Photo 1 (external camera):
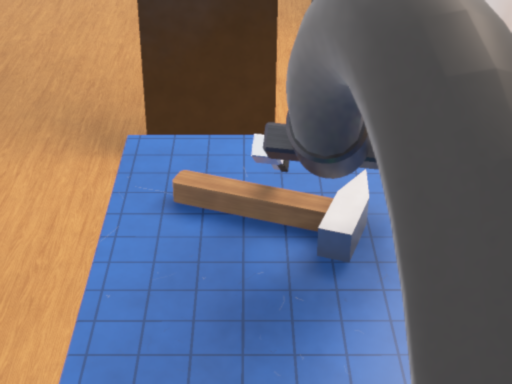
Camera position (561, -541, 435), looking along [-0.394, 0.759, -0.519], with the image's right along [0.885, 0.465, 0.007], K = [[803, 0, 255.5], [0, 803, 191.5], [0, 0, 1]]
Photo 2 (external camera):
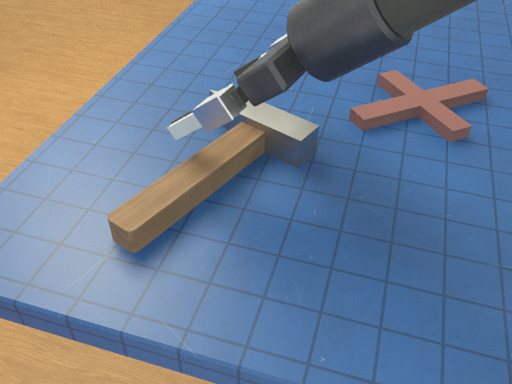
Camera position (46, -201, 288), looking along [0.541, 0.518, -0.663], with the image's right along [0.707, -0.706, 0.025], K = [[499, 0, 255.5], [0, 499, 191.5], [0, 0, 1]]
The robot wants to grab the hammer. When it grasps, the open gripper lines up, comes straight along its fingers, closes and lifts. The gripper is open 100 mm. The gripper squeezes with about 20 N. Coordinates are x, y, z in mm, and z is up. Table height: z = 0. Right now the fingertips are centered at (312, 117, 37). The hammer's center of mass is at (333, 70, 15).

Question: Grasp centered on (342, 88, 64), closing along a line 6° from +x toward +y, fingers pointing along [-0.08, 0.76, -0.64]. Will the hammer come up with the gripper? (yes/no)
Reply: no
